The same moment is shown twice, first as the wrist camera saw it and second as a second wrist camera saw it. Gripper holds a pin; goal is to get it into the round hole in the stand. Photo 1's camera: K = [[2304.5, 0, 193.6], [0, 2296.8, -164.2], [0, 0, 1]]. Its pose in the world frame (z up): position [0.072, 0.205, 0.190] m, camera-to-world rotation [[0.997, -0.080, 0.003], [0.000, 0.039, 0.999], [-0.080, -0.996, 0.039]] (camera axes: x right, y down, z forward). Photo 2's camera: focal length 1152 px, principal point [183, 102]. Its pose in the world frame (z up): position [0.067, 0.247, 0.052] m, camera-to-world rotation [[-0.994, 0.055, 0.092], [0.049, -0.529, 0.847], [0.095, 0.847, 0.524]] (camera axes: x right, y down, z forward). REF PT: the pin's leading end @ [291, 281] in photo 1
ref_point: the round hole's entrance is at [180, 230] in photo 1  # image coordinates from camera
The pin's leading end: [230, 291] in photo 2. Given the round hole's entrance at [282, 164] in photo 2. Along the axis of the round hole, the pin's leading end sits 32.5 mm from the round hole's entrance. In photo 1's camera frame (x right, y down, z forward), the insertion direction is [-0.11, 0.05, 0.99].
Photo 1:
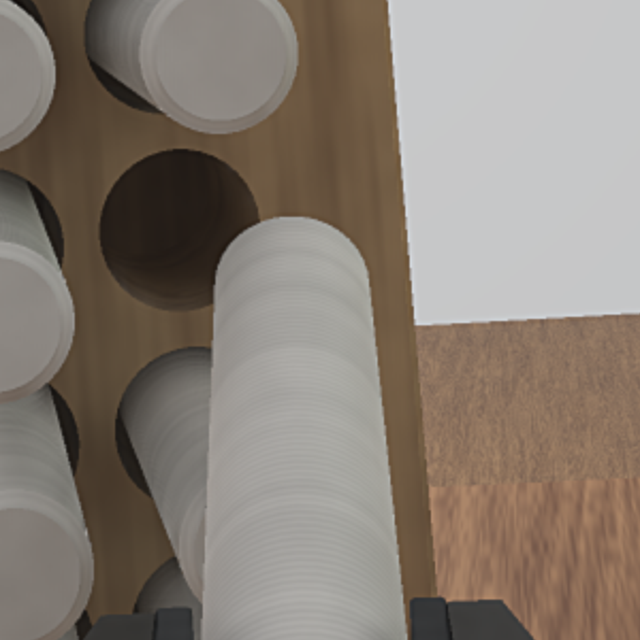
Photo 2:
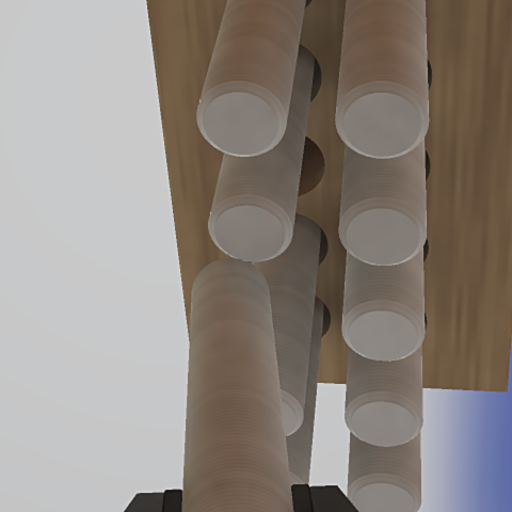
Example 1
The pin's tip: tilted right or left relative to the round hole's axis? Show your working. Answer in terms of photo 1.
Tip at [291, 281]
30 mm back along its center line: [299, 500]
If it were straight, that would be at [368, 353]
The difference has a component of 64.6 px left
At about 16.36 px/mm, that's 64.6 / 16.36 = 3.9 mm
Its tail end leans asin(3.9 / 30) = 7° that way, so its tip points right
=> right
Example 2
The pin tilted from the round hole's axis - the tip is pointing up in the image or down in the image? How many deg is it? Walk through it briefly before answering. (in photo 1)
Tip at [291, 281]
30 mm back along its center line: [299, 500]
If it were straight, that would be at [368, 353]
The difference has a component of 151.8 px down in the image
At about 16.7 px/mm, that's 151.8 / 16.7 = 9.1 mm
Its tail end leans asin(9.1 / 30) = 18° that way, so its tip points up in the image
=> up, 18°
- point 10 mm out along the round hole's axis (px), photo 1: [192, 244]
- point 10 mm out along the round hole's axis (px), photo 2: [277, 200]
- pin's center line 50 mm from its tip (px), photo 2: [236, 493]
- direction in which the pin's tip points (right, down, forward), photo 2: [0.03, -0.26, 0.97]
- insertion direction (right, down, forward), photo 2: [0.16, -0.53, 0.83]
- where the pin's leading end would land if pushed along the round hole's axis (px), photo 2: [254, 162]
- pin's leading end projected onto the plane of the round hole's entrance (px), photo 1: [234, 227]
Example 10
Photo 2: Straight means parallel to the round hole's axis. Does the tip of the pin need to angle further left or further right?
Further right
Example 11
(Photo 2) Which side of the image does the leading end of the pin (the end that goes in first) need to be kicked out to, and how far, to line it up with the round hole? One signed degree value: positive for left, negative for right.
-6°
